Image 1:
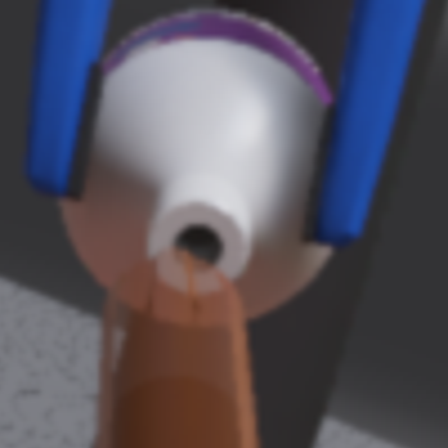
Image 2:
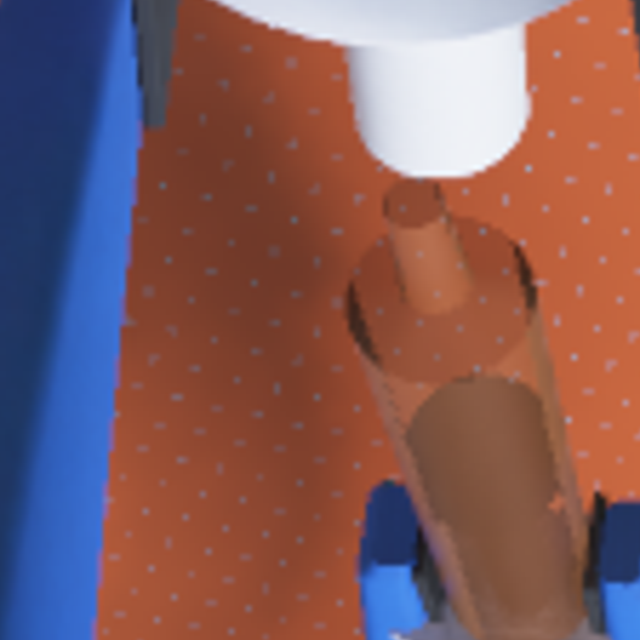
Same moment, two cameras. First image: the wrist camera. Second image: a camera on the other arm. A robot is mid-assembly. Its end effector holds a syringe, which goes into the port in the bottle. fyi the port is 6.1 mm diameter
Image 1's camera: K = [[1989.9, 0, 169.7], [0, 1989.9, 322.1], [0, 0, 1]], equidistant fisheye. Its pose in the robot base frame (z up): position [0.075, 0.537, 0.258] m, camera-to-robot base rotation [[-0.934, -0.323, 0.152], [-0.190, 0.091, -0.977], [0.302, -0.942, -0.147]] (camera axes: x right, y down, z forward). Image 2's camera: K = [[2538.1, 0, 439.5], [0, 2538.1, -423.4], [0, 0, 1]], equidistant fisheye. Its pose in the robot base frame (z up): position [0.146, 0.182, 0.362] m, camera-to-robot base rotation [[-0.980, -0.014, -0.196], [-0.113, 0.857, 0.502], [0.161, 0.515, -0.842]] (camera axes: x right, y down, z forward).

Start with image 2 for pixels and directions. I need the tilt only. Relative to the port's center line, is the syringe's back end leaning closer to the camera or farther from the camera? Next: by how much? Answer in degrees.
Farther, 6°
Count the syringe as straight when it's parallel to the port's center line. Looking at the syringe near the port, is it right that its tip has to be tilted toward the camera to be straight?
No
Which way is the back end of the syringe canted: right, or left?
It's canted right.
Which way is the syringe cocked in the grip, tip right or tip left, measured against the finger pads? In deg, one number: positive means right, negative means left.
0
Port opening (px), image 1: (197, 248)
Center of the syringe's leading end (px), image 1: (171, 265)
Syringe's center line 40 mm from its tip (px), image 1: (175, 420)
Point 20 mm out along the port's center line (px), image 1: (193, 293)
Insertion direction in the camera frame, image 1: [0.04, -0.28, 0.96]
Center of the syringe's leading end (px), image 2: (413, 202)
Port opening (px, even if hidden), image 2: (441, 112)
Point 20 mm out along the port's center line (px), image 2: (459, 270)
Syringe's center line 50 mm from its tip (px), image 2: (488, 466)
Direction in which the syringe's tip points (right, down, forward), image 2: [-0.13, -0.68, -0.72]
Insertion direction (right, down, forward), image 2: [-0.07, -0.76, -0.64]
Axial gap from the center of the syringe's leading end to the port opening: 10.4 mm
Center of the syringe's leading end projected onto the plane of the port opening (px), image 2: (402, 116)
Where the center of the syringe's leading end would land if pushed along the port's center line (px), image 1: (174, 243)
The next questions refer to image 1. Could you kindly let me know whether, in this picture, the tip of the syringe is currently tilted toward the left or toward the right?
The tip is tilted toward the left.
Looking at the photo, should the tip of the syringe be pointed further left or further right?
It should be pointed further right.
